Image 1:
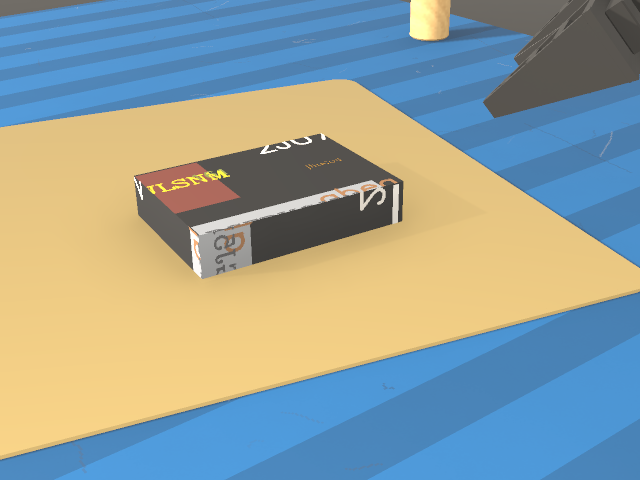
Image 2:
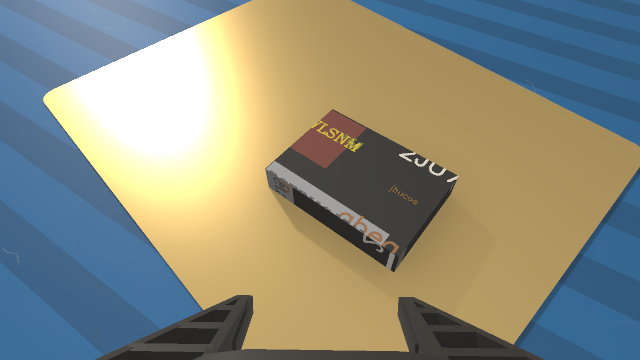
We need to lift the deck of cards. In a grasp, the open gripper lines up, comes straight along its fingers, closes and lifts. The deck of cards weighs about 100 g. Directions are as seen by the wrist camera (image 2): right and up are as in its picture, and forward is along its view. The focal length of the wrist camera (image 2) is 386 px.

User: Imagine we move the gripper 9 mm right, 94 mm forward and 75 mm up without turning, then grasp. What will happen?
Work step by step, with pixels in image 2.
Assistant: Open fingertips: (296, 120) and (379, 120)
Their height above the table: 49 mm
Way in: clear.
Between the pads: nothing. They close 36 mm to the side of it.
Answer: The fingers miss it, and close on air.
